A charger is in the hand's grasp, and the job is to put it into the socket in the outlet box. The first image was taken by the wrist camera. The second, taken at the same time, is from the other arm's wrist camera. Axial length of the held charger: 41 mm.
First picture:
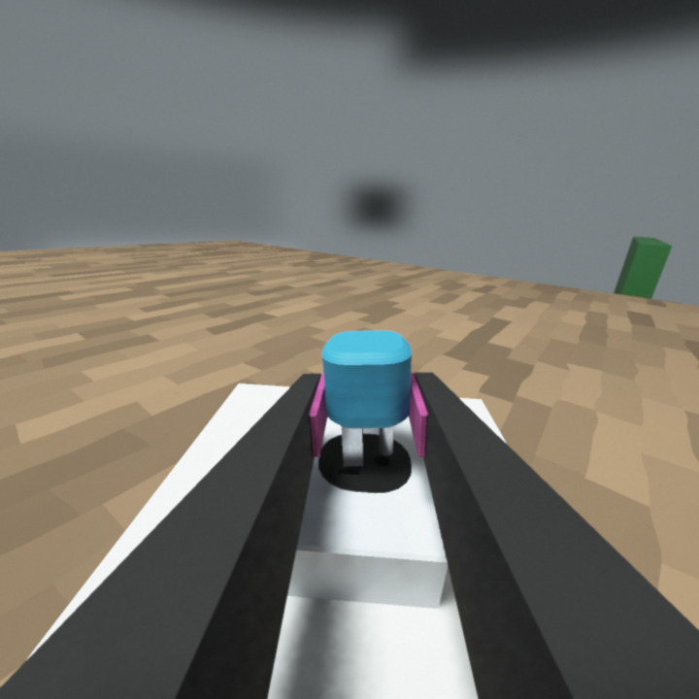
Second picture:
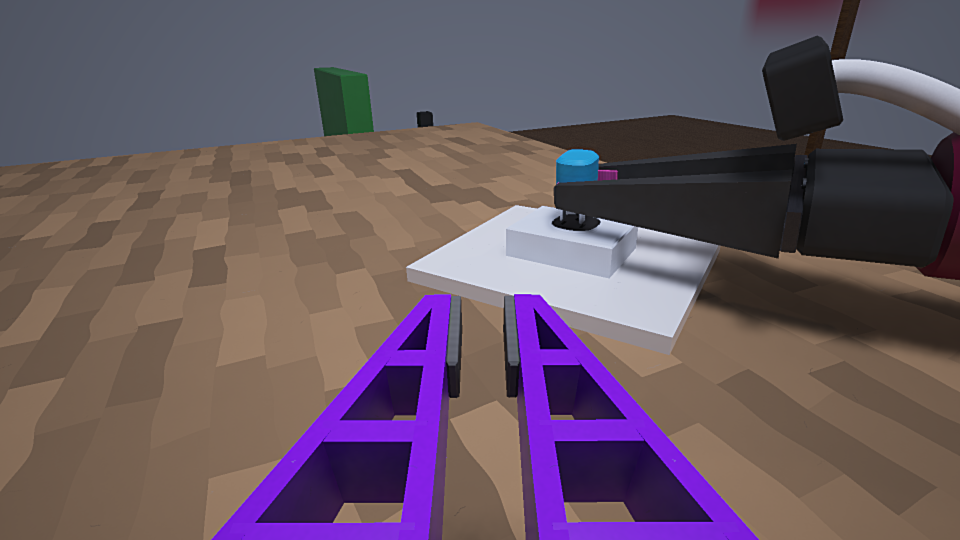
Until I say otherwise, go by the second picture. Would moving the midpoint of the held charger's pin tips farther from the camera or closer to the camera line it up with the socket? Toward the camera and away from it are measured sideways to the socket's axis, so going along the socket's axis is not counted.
Closer
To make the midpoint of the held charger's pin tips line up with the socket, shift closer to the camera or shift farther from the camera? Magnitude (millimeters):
Closer, 2 mm
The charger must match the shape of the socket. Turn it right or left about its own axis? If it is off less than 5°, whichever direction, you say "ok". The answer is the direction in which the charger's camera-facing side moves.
ok
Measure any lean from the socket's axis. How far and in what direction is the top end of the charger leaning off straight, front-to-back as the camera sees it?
5° toward the camera
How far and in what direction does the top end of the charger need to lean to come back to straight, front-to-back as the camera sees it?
5° away from the camera
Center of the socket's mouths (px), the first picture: (365, 459)
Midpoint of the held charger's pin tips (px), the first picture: (369, 452)
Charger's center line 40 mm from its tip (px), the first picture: (366, 344)
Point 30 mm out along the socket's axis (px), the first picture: (370, 382)
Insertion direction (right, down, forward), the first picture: [-0.04, 0.92, 0.38]
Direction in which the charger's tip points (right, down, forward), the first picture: [0.04, 0.92, 0.39]
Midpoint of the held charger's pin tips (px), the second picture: (575, 217)
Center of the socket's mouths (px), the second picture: (576, 222)
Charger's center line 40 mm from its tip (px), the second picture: (577, 156)
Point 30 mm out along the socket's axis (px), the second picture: (578, 175)
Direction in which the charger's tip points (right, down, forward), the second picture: [0.06, 0.87, 0.49]
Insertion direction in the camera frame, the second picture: [0.03, 0.91, 0.42]
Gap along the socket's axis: 2 mm
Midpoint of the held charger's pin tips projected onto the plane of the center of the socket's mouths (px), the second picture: (575, 221)
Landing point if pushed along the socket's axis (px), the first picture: (368, 457)
